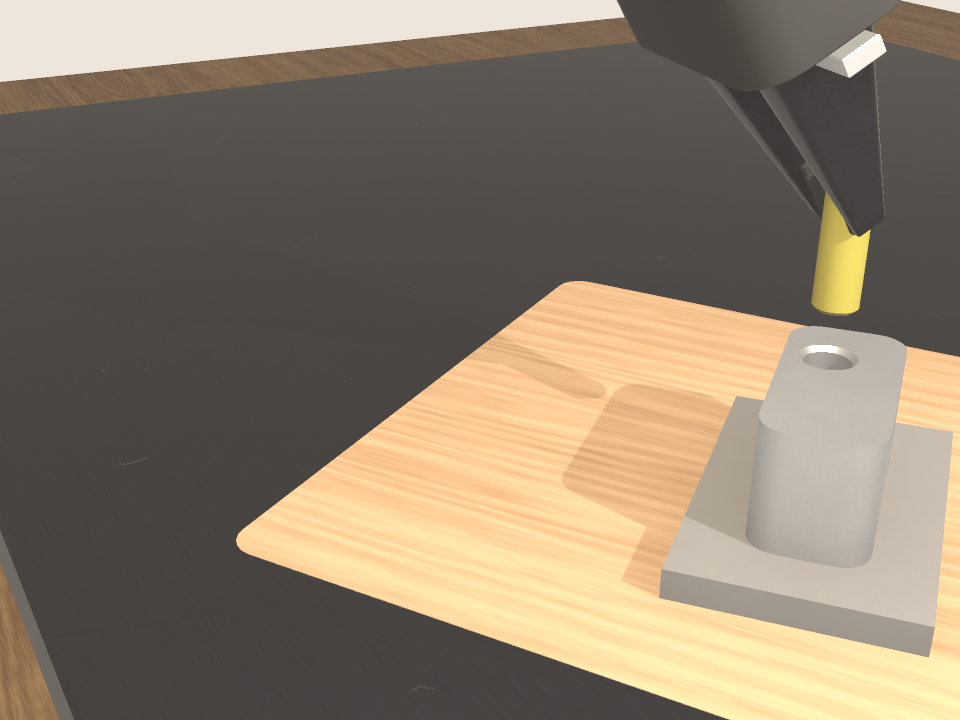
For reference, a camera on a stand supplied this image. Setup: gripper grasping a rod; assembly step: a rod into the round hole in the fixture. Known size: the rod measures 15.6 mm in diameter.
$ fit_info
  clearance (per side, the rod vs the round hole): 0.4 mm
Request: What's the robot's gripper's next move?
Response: It's lined up and straight, so push it straight in.
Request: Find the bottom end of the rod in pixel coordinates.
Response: (834, 308)
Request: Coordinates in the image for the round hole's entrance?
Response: (828, 357)
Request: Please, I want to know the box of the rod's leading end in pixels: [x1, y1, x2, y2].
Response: [815, 301, 853, 316]
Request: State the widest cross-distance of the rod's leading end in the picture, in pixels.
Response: 38 px
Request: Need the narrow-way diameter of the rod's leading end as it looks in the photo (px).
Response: 14 px
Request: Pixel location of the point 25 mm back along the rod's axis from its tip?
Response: (844, 238)
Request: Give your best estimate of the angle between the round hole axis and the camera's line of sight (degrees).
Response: 66°
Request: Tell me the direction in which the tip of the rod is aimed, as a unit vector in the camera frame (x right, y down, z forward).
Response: [-0.01, 0.90, 0.43]
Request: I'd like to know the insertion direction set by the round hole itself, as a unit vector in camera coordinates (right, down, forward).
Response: [-0.01, 0.90, 0.43]
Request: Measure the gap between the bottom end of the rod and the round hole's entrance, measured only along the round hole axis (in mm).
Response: 18.0 mm
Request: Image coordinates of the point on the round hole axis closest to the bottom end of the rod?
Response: (834, 308)
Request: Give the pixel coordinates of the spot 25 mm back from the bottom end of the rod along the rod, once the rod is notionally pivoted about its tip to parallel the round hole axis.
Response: (844, 238)
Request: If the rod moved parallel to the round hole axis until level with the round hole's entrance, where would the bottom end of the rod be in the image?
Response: (828, 357)
